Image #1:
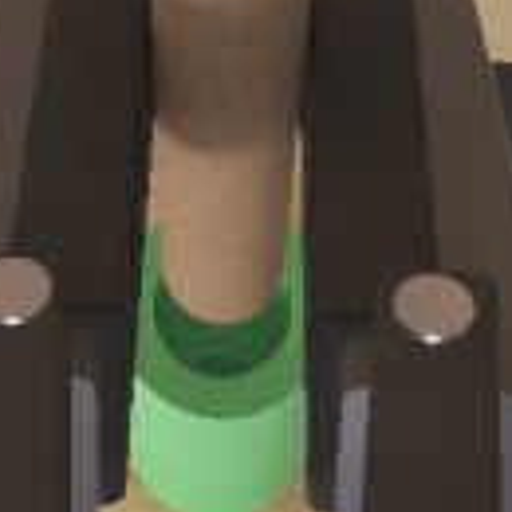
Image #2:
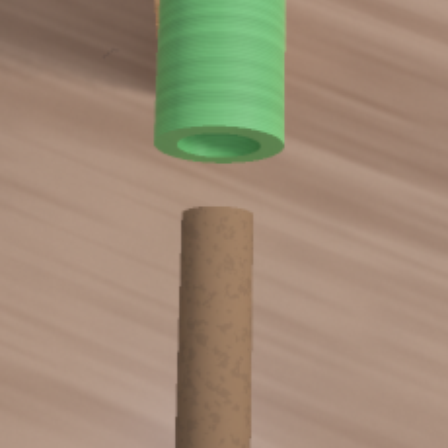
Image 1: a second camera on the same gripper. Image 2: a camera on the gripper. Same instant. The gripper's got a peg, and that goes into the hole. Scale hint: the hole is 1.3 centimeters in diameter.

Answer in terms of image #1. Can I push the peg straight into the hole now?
No. Move the peg 0.9 mm to the near side. Then slide it straight in.
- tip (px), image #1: (223, 261)
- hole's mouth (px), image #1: (222, 306)
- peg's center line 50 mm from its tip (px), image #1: (229, 41)
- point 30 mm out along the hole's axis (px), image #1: (226, 199)
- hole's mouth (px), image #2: (218, 145)
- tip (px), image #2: (217, 214)
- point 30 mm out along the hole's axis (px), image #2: (214, 339)
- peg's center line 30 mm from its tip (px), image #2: (213, 414)
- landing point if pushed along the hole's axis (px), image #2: (219, 147)
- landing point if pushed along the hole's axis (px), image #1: (221, 296)
